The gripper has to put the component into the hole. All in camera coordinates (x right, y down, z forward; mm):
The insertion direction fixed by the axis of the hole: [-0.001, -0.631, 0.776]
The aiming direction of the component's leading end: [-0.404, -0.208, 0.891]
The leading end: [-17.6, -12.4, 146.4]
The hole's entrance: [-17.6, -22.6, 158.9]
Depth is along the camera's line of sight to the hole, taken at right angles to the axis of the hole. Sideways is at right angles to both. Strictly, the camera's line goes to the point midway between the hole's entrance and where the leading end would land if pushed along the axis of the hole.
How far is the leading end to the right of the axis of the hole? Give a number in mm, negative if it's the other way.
0.0
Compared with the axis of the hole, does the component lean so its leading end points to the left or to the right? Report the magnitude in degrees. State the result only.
left, 18 deg
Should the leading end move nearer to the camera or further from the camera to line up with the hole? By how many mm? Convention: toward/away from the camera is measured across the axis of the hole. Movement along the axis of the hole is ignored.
0.0 mm
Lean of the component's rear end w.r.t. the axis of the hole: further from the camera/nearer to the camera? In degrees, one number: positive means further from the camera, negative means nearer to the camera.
-30
